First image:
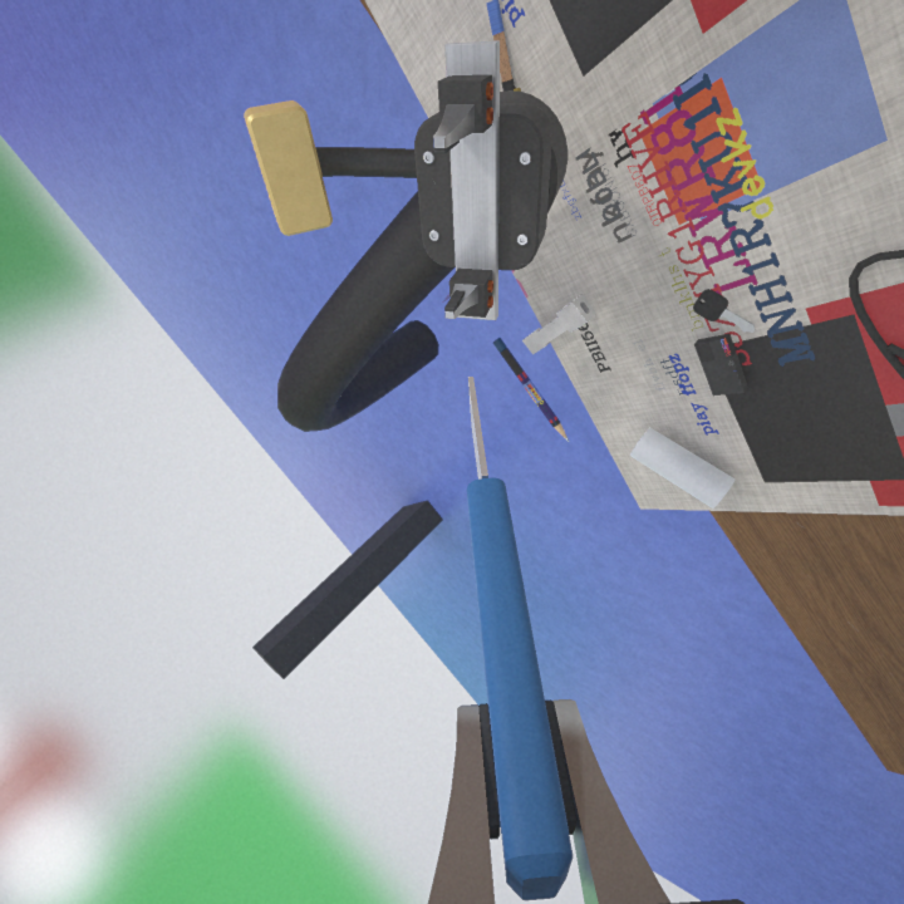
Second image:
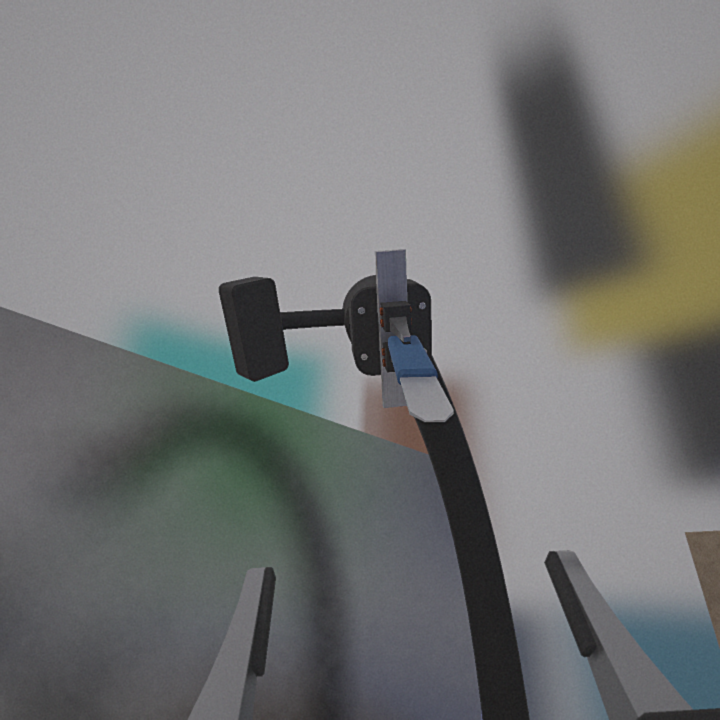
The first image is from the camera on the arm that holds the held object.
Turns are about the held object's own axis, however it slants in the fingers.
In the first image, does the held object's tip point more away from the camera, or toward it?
away

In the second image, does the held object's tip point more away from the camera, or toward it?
toward
